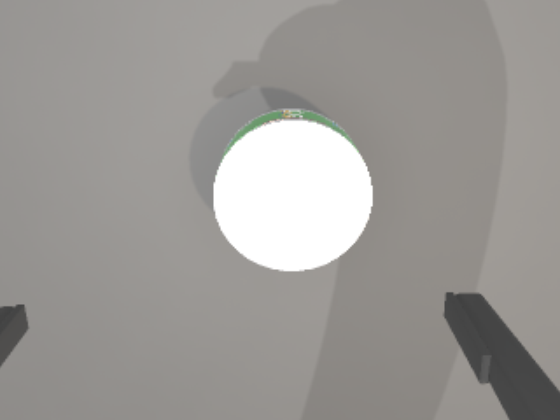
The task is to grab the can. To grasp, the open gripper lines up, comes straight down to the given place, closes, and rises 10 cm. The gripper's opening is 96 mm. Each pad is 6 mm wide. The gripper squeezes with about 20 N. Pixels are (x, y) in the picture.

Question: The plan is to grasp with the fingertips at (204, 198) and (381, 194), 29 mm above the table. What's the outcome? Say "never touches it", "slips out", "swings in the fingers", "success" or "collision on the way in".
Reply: success
